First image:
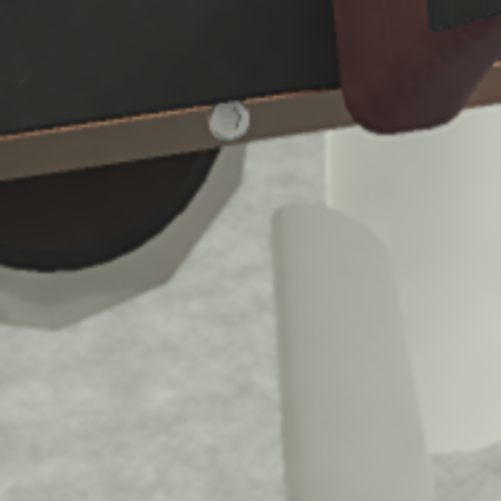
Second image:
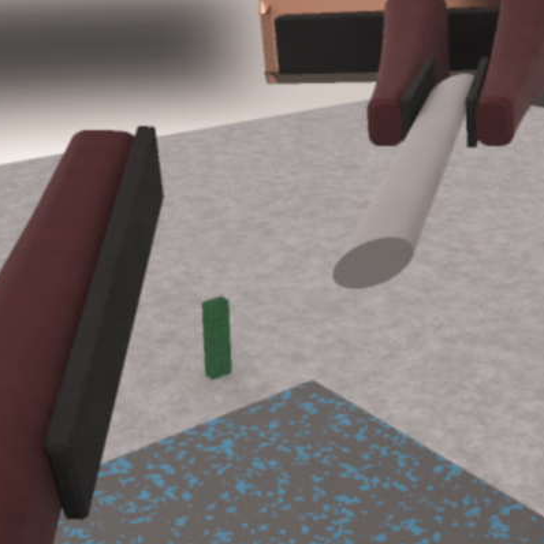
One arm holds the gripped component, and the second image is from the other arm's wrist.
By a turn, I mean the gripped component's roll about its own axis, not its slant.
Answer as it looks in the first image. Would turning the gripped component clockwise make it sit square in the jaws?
no
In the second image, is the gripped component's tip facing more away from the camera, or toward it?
toward
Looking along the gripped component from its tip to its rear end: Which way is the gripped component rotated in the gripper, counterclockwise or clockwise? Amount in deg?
26° counterclockwise
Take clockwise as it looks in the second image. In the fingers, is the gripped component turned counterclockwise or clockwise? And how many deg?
26° counterclockwise
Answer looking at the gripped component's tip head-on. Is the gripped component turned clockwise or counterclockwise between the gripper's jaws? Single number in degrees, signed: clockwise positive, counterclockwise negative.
-26
